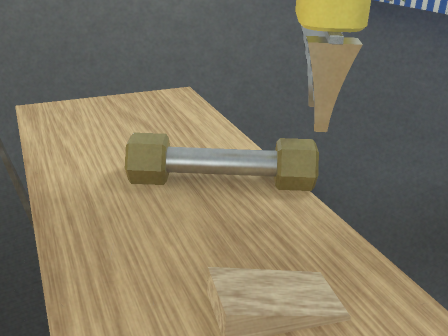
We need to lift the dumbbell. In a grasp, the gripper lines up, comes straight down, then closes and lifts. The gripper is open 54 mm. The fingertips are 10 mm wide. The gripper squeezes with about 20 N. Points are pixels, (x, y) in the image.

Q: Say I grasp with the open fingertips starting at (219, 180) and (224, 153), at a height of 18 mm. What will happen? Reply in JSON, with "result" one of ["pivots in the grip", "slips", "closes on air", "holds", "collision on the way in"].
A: {"result": "holds"}
